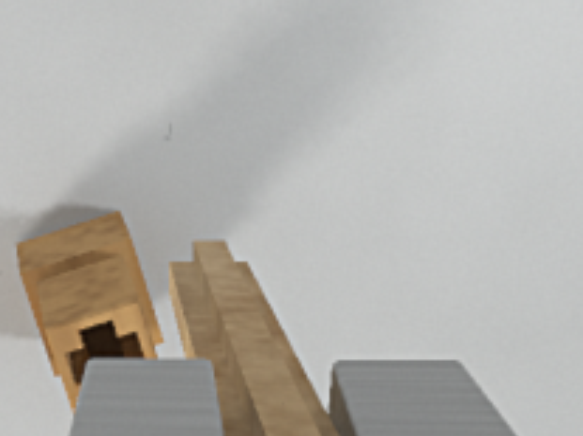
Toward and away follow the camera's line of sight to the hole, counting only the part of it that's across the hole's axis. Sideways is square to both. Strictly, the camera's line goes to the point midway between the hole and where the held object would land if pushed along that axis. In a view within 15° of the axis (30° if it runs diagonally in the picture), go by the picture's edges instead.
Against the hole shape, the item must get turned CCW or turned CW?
CCW
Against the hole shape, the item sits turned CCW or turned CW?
CW
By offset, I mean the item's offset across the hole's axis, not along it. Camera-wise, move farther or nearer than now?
Farther
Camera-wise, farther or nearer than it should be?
Nearer
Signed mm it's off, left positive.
-15.3 mm
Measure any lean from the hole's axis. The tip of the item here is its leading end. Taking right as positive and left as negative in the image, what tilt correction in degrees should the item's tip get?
-3°
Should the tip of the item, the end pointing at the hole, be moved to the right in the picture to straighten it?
No
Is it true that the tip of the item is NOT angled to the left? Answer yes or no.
yes
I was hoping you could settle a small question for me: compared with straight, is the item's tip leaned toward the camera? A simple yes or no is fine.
No
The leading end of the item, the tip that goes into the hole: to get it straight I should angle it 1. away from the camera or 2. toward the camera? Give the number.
2
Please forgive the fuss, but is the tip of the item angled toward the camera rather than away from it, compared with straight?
No
